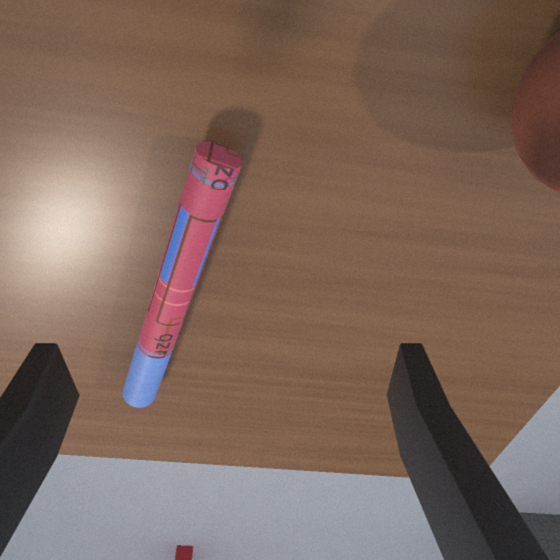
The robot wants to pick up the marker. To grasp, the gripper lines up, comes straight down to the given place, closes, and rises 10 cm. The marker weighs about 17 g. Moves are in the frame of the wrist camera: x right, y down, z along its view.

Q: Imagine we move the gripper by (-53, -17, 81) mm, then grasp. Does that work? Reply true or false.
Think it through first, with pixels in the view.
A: Open fingertips: (28, 294) and (223, 295)
Their height above the table: 5 mm
Way in: clear.
The fingers overlap it by 11 mm from their tips.
Width at the pads: 19 mm
Once gripped, the pads press on it head-on.
Weight: about 17 g
Center of mass: (170, 300), 0 mm horizontally from the middle of where it's gripped
The pads can hold that.
Answer: true

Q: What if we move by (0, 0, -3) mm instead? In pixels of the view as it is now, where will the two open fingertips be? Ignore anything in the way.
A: (63, 373) and (396, 373)

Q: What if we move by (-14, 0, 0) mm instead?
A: (14, 371) and (338, 370)

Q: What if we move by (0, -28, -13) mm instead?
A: (44, 258) and (406, 259)

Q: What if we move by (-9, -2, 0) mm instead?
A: (32, 363) and (356, 362)

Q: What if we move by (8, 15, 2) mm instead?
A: (104, 427) and (422, 426)

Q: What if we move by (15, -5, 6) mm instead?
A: (137, 349) and (445, 349)

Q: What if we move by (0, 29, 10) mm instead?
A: (84, 469) and (384, 467)
